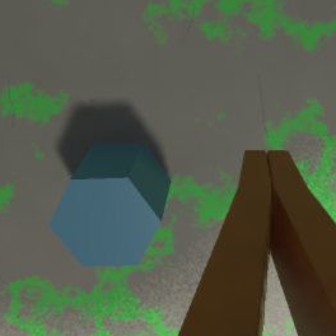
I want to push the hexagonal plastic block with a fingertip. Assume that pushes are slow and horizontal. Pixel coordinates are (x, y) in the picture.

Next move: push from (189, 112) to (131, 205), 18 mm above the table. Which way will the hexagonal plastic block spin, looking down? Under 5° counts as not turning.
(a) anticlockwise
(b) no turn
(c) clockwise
c
